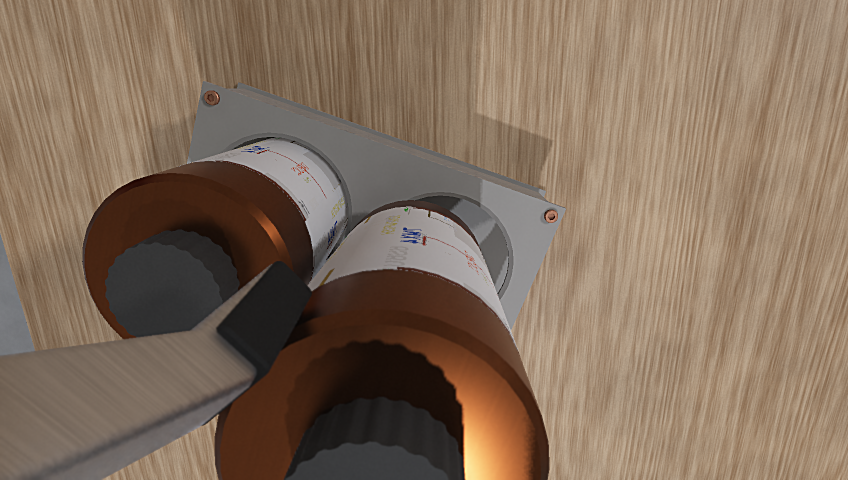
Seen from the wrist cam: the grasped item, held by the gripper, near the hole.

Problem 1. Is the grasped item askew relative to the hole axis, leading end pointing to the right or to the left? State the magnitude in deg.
right, 1 deg
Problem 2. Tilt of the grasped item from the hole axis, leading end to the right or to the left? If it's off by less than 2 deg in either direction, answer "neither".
neither
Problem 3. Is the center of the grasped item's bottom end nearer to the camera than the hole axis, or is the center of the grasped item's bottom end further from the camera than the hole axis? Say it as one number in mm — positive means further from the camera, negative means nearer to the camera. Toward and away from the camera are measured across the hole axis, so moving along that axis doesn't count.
-3.9
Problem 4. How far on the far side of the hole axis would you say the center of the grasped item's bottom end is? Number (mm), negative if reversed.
-3.9
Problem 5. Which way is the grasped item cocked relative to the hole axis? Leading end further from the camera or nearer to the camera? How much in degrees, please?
further, 4 deg
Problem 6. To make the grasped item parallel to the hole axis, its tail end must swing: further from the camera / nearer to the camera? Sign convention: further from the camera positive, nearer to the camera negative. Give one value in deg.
+4
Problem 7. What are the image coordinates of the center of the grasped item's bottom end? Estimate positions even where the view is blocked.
(411,269)
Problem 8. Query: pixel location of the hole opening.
(440,263)
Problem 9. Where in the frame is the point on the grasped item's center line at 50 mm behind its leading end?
(404,313)
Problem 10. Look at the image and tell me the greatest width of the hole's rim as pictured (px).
138 px
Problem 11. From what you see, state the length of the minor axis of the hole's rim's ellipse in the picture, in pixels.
128 px
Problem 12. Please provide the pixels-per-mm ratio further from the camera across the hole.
1.9
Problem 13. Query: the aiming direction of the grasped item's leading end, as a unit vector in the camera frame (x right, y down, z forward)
[0.03, -0.23, 0.97]
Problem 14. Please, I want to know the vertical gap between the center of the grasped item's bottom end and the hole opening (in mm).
18.3 mm
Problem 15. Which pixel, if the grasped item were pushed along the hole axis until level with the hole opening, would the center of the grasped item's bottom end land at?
(413,255)
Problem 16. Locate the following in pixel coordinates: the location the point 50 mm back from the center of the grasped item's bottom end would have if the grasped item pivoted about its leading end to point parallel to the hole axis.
(406,323)
